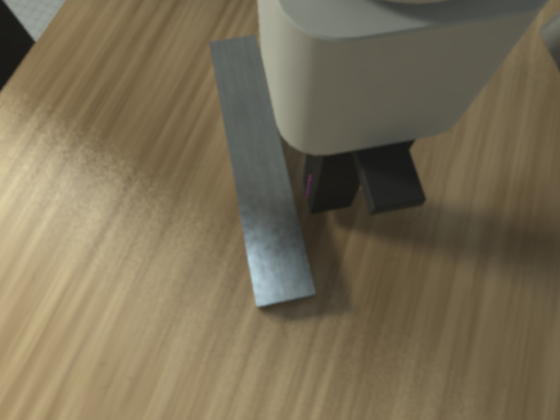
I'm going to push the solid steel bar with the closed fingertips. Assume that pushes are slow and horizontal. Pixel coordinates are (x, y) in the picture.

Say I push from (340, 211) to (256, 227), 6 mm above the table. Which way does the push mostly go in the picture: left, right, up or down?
left

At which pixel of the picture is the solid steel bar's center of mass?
(256, 158)

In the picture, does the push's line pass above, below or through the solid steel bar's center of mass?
Below it

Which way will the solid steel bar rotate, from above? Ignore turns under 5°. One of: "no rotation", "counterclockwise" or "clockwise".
clockwise
